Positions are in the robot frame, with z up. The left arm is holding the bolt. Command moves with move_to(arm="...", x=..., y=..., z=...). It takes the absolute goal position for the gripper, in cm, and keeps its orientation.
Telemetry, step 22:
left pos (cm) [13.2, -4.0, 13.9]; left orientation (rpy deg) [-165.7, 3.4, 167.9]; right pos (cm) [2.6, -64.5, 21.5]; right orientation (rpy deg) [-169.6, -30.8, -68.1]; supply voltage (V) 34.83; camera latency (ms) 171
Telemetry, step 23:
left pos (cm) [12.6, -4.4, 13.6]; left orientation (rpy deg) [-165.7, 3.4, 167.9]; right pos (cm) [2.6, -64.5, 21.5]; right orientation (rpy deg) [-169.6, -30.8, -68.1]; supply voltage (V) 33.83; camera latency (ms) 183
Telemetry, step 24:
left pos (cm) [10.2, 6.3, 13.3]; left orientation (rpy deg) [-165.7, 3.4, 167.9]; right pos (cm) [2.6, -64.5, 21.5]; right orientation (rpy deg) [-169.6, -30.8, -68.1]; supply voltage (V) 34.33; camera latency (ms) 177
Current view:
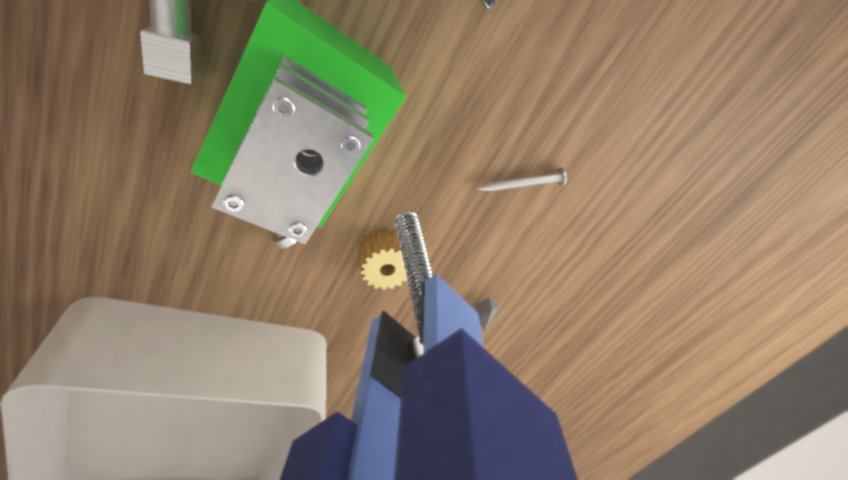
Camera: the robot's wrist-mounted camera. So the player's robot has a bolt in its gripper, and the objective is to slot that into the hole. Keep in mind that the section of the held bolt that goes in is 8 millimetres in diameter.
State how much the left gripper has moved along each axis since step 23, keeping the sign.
[-2.4, 10.7, -0.3]

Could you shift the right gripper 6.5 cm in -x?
move_to(arm="right", x=-3.9, y=-64.5, z=21.5)

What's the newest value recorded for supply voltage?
34.33 V

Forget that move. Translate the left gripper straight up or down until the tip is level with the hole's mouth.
move_to(arm="left", x=10.2, y=6.3, z=11.6)
